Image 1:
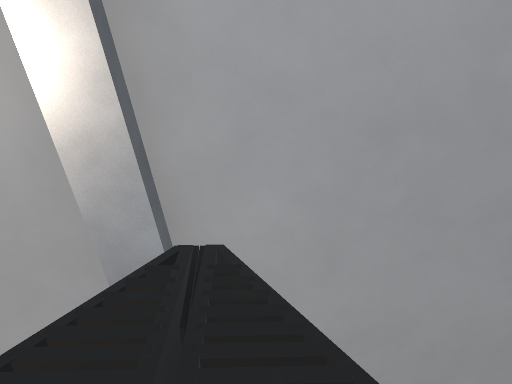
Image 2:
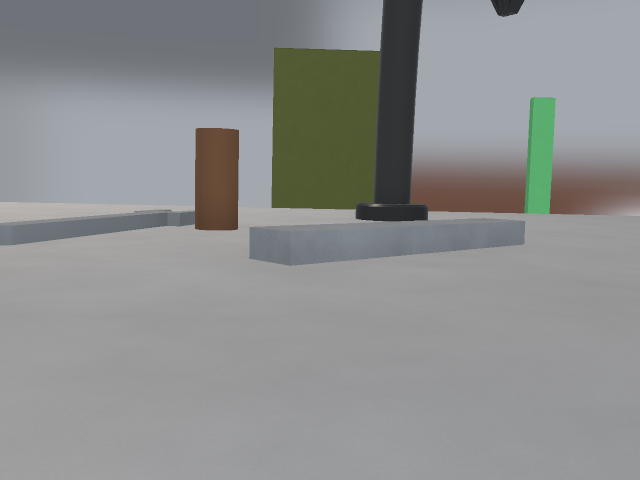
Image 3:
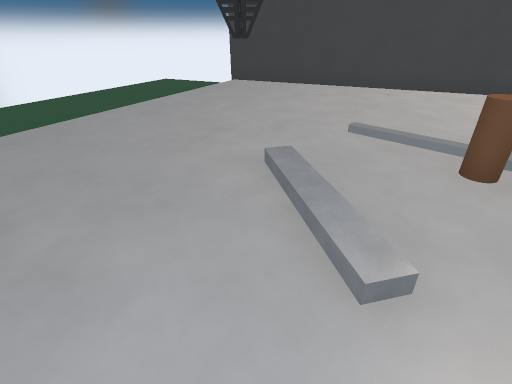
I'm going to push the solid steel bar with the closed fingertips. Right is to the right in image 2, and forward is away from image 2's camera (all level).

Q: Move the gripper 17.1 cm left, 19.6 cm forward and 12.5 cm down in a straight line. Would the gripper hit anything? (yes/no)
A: yes
